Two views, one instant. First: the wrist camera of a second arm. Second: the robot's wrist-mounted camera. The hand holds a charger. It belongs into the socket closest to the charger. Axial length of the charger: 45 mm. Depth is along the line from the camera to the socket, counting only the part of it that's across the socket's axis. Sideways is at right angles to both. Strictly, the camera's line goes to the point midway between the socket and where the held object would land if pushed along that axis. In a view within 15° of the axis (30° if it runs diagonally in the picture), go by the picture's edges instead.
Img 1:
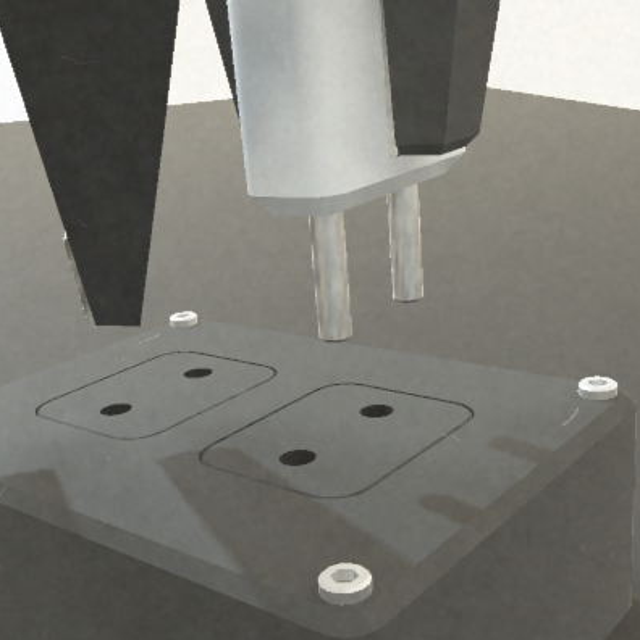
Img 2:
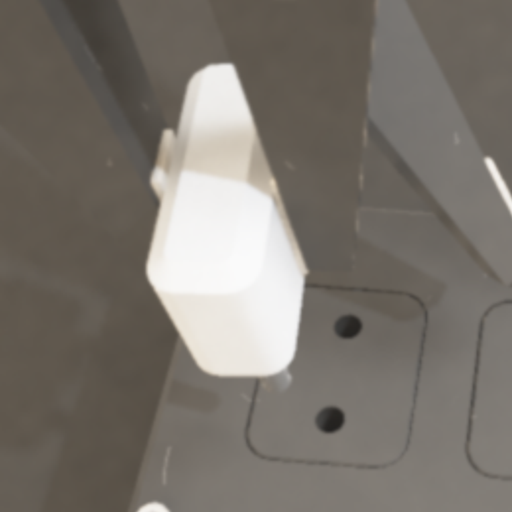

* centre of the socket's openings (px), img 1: (339, 433)
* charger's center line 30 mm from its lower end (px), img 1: (359, 90)
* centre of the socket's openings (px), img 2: (339, 371)
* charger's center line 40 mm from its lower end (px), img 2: (226, 179)
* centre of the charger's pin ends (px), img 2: (284, 331)
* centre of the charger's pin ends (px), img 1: (374, 318)
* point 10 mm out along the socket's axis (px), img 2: (331, 345)

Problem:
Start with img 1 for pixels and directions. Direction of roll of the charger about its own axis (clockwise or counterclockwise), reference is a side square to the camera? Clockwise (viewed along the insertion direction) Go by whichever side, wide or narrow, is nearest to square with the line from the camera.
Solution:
clockwise

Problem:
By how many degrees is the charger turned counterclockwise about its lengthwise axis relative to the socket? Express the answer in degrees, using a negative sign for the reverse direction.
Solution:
4.2

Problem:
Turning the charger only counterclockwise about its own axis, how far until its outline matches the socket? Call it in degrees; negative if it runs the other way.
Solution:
-4.2

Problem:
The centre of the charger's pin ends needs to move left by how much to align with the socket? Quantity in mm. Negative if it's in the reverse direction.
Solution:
6

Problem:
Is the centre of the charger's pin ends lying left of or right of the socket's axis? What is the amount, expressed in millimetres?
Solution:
right, 6 mm

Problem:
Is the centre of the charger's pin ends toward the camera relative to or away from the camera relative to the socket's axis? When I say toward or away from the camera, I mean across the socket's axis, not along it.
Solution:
toward

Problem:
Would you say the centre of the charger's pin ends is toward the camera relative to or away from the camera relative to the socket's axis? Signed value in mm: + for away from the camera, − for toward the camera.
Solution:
-2
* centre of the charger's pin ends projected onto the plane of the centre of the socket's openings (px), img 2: (303, 379)
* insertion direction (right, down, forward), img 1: [0.09, 0.93, 0.35]
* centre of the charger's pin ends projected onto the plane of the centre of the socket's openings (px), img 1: (382, 436)
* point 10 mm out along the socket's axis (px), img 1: (333, 368)
